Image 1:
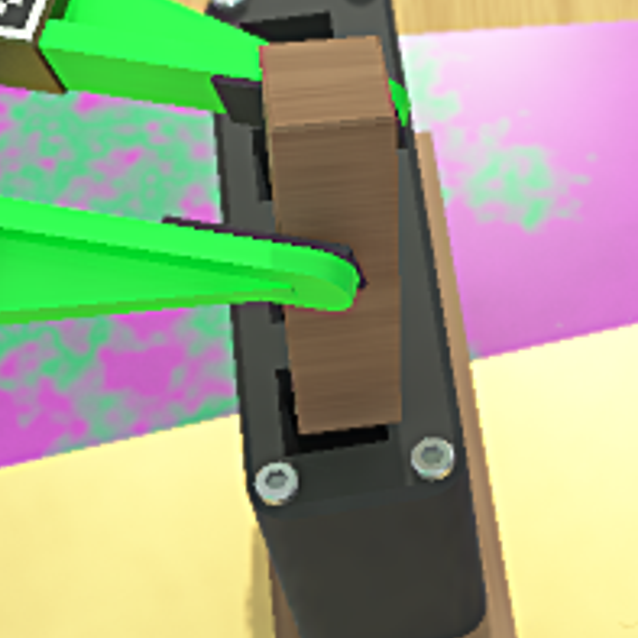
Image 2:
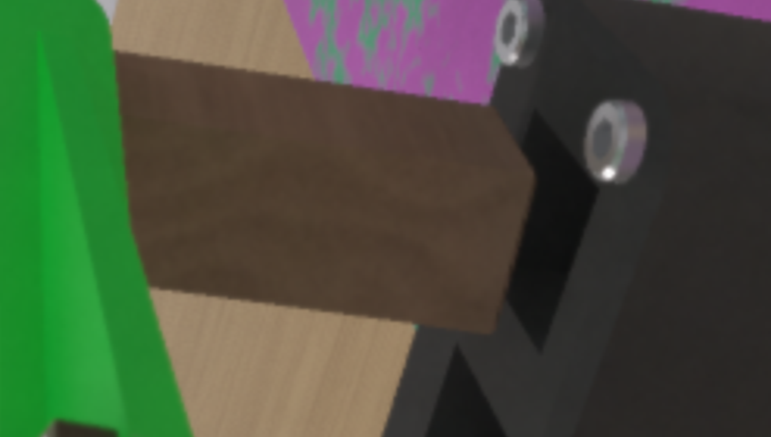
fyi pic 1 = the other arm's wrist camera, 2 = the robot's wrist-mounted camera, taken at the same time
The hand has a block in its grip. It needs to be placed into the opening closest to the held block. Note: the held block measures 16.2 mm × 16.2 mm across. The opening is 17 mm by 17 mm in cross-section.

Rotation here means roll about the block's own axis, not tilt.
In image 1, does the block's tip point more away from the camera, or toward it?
Away
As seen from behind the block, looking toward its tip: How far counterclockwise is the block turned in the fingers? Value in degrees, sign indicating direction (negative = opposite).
24
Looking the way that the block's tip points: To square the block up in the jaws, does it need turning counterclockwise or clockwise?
Clockwise
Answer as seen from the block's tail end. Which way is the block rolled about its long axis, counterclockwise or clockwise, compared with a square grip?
Counterclockwise
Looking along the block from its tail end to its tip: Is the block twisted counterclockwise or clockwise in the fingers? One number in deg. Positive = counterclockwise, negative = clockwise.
24
